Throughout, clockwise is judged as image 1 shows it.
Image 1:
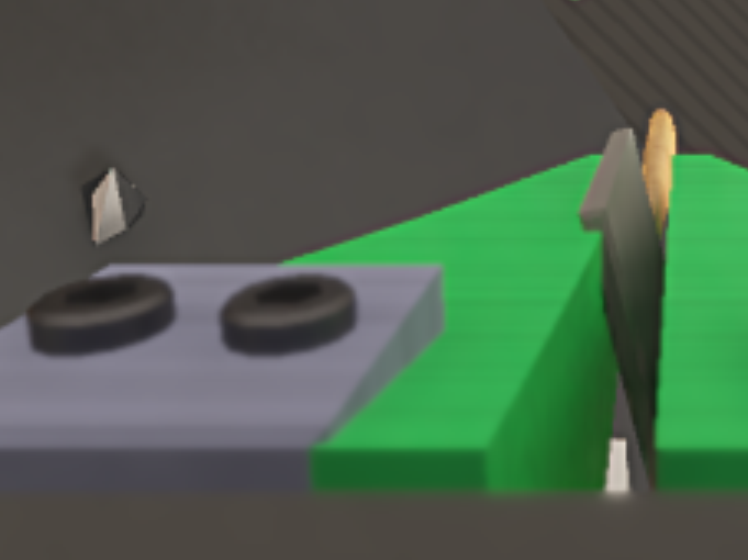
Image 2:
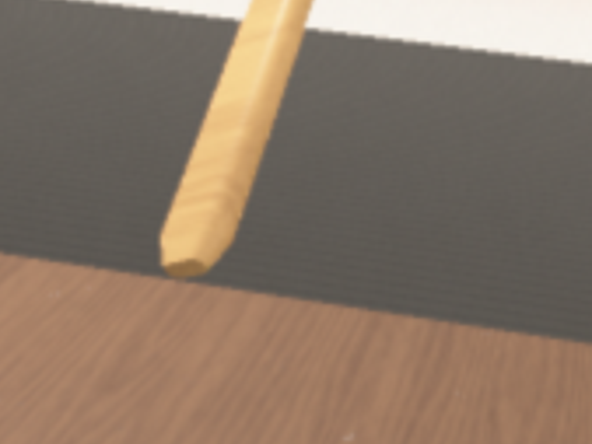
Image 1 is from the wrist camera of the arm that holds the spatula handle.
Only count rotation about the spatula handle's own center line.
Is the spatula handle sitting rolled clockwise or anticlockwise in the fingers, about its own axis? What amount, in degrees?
14° anticlockwise
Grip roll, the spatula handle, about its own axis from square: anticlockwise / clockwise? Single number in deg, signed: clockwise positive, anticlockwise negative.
-14
